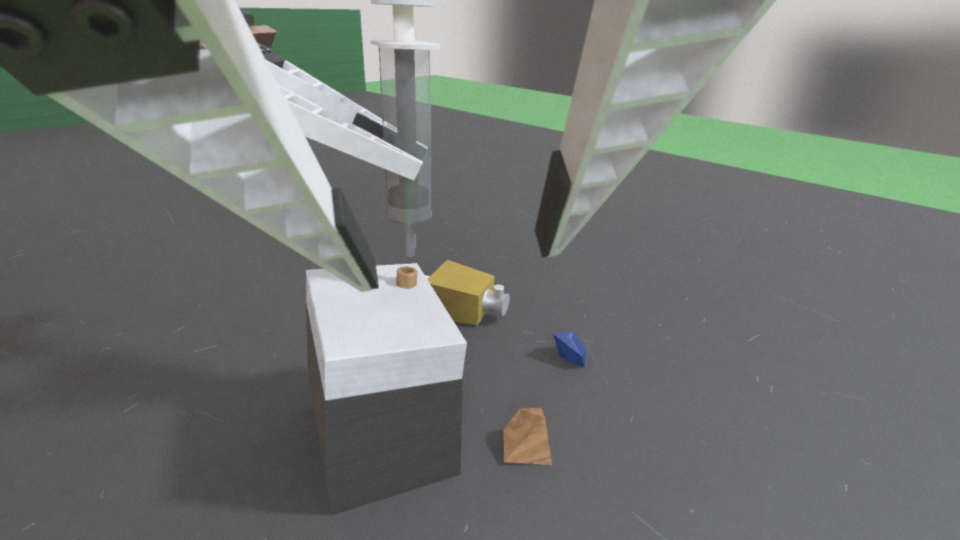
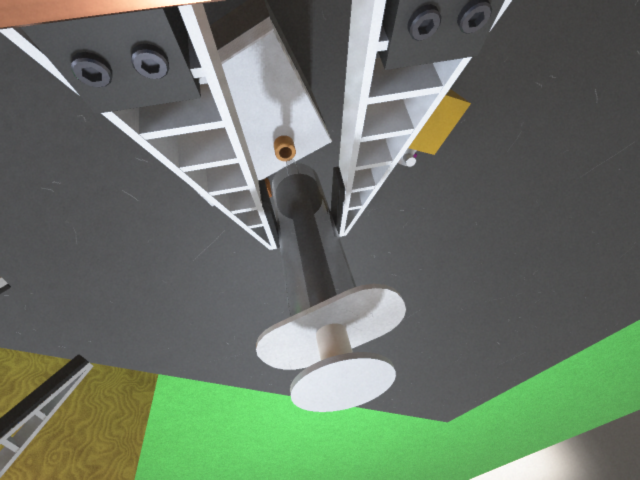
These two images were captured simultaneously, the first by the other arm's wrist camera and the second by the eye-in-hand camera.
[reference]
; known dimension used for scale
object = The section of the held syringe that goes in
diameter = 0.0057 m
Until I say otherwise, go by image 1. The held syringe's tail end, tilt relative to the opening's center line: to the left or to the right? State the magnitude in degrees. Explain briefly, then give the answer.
Tip at (410, 255)
50 mm back along its center line: (407, 154)
If it were straight, that would be at (417, 155)
The difference has a component of 10.5 px to the left
At about 2.23 px/mm, that's 10.5 / 2.23 = 4.7 mm
Its tail end leans asin(4.7 / 50) = 5° that way, so its tip points to the right
=> 5° left
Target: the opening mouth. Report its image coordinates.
(407, 270)
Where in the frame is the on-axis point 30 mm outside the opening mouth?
(411, 214)
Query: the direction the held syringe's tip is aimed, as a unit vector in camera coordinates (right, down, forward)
[-0.03, 0.89, 0.45]
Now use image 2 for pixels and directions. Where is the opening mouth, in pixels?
(285, 152)
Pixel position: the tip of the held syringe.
(290, 162)
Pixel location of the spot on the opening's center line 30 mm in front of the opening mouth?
(293, 189)
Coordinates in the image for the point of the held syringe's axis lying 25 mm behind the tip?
(297, 190)
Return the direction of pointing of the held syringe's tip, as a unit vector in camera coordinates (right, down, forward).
[-0.18, -0.65, 0.74]
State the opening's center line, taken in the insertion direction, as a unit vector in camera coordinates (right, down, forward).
[-0.19, -0.71, 0.68]
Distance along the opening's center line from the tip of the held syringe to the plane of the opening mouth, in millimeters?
8.1 mm
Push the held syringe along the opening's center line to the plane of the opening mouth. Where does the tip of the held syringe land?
(288, 153)
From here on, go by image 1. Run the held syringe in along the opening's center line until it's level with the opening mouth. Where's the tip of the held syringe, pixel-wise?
(409, 269)
